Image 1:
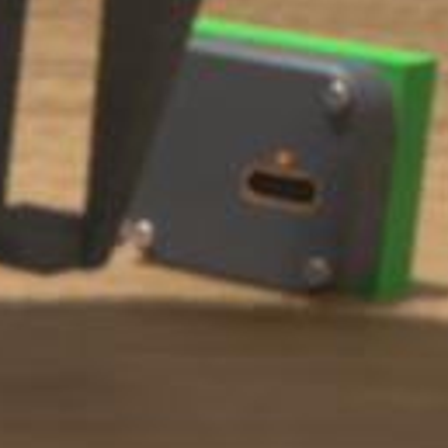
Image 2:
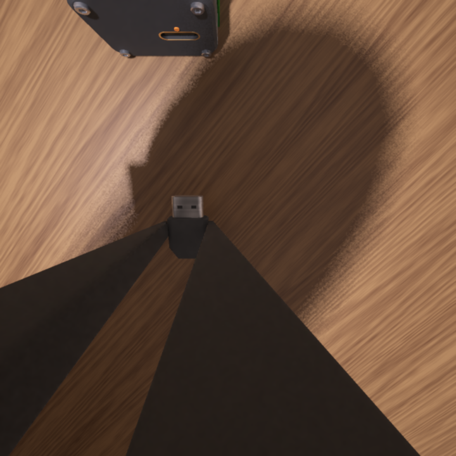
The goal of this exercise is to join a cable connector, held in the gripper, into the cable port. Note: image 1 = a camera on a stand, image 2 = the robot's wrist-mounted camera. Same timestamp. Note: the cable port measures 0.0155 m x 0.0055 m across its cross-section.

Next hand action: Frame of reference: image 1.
It's lined up and straight, so slide it straight in.

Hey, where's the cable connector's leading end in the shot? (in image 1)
(94, 226)

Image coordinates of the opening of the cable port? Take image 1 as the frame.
(281, 187)

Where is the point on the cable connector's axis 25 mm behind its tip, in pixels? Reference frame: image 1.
(14, 243)

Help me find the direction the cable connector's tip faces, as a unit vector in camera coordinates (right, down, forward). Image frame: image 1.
[0.67, -0.13, 0.73]

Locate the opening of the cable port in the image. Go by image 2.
(179, 35)

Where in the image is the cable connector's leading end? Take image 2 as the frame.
(187, 195)

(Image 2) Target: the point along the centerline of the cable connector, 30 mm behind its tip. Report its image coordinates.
(189, 253)

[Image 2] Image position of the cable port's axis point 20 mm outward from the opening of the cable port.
(182, 90)

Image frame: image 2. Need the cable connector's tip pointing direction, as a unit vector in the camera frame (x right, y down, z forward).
[0.00, -0.96, -0.27]

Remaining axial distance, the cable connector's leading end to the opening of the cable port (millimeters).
65.7 mm

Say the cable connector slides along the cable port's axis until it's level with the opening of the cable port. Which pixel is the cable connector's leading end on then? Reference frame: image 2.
(179, 35)

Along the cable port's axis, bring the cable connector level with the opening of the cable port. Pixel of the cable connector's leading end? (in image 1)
(281, 187)

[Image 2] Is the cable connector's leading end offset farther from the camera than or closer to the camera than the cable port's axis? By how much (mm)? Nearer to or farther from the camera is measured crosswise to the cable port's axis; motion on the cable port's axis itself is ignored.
0.0 mm
